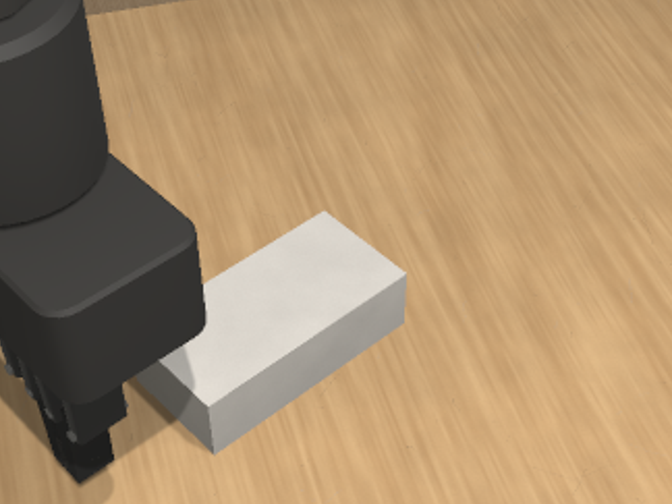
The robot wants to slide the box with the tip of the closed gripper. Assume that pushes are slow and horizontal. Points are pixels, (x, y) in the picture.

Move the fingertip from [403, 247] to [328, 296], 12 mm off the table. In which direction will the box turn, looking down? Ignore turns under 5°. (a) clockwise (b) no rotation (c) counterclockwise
b
